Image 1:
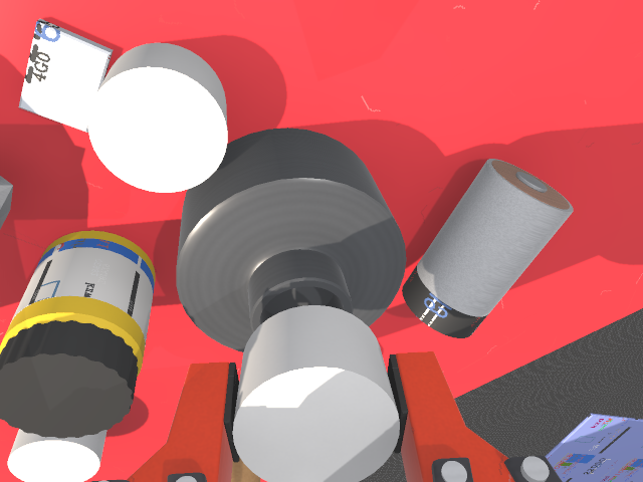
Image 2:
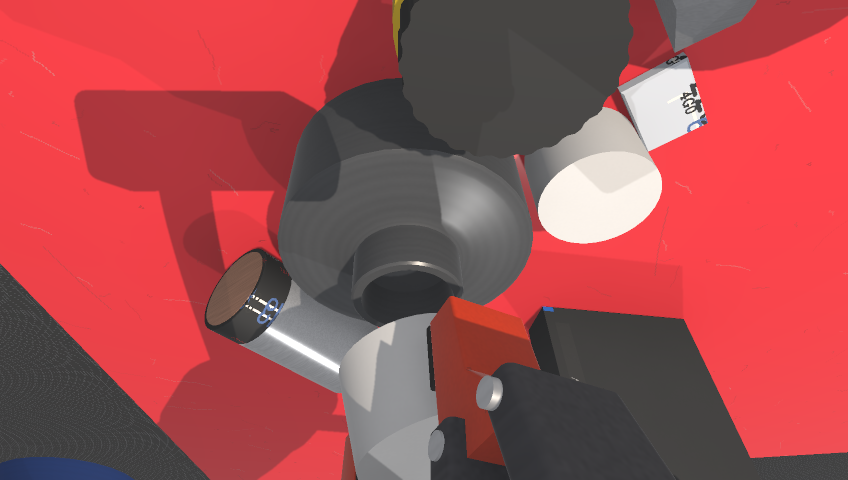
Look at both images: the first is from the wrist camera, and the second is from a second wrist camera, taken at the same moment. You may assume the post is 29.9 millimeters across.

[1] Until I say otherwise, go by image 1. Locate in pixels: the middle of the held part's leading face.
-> (312, 363)

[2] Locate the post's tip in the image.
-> (302, 318)

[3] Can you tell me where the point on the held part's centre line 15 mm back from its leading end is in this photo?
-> (315, 405)

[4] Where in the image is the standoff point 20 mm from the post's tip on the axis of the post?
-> (313, 374)

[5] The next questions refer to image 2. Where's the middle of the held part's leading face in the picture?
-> (412, 359)

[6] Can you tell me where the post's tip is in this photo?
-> (407, 300)

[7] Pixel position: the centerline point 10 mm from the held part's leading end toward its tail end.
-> (423, 396)

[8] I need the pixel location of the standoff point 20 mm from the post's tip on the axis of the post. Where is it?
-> (409, 368)

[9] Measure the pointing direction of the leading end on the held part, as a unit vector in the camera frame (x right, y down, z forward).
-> [-0.27, -0.69, 0.67]

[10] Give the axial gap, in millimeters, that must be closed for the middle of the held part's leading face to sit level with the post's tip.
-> 17.3 mm

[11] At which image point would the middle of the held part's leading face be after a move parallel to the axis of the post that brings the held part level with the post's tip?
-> (411, 301)

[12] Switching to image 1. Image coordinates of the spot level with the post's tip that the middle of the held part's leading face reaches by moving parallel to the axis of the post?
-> (302, 316)

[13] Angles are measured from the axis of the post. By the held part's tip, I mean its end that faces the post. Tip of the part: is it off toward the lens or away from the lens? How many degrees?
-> Away from the lens, 12°

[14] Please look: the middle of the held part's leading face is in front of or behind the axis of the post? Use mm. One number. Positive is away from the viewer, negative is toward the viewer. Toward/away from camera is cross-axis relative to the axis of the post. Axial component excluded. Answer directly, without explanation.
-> -1.0

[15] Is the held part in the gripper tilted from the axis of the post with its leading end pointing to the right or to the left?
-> right

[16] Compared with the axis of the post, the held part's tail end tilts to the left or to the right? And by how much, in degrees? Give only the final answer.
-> 5 deg left
